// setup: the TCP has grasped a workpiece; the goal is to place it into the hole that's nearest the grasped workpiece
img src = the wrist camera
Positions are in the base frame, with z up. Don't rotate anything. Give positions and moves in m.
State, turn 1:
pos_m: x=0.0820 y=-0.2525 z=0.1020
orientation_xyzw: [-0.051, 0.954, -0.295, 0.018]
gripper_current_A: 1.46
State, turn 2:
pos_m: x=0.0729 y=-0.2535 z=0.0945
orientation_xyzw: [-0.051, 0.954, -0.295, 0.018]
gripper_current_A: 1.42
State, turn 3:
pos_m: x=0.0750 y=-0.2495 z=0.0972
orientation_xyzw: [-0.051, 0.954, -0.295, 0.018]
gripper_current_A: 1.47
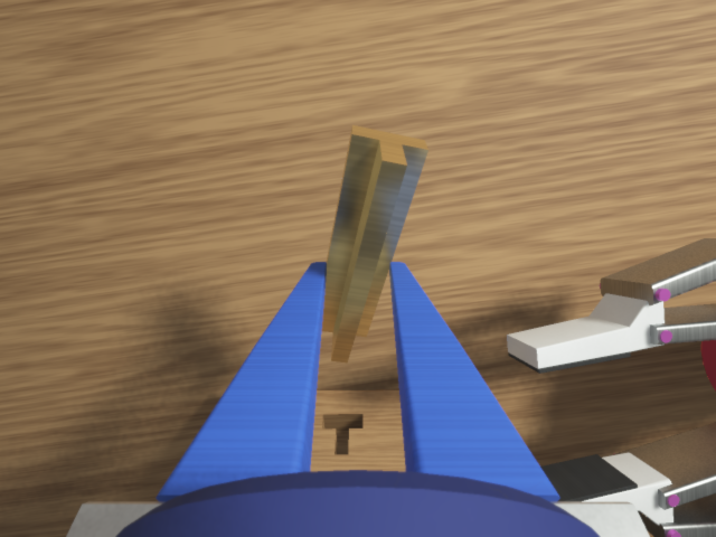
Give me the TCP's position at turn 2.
x=0.0729 y=-0.2535 z=0.0945

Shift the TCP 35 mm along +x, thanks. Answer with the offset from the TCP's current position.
x=0.0350 y=0.0000 z=0.0000
